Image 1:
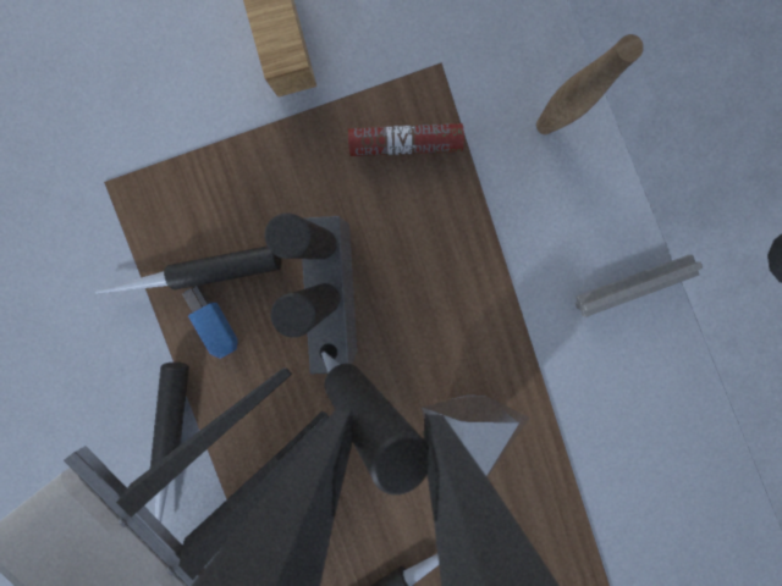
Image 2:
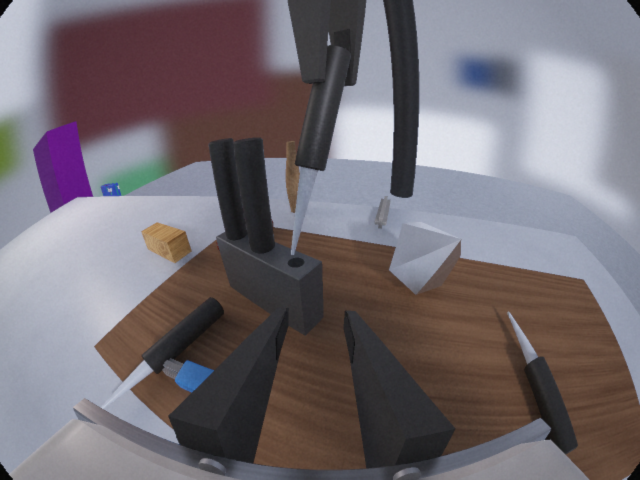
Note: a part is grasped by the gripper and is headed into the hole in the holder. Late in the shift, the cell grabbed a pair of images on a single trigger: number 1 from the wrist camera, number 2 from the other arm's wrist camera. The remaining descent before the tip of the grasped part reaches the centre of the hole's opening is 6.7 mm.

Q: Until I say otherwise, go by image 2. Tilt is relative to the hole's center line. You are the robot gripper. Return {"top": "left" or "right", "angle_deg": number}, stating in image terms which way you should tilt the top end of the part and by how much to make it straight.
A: {"top": "left", "angle_deg": 16}
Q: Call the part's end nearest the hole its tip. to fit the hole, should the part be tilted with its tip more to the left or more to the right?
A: right
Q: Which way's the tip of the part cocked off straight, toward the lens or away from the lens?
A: Toward
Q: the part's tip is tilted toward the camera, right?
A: yes
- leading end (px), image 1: (323, 353)
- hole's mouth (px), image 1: (328, 352)
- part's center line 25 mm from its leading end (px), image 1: (332, 365)
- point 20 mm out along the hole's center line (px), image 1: (322, 360)
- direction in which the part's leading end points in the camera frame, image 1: [-0.33, -0.10, 0.94]
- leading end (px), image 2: (292, 254)
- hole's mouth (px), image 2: (296, 262)
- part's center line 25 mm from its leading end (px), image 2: (300, 214)
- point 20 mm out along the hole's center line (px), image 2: (293, 234)
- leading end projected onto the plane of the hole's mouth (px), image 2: (293, 263)
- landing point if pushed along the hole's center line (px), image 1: (325, 351)
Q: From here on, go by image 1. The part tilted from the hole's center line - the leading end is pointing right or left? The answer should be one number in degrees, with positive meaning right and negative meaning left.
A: -20
